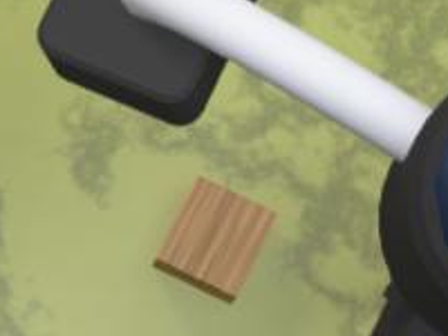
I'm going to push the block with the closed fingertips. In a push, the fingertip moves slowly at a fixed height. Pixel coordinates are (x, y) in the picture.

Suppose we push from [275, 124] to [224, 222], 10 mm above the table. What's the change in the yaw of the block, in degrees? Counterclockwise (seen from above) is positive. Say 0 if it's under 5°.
0

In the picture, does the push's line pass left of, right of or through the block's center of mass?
Through it

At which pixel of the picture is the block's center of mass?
[214, 240]

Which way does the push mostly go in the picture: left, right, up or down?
down
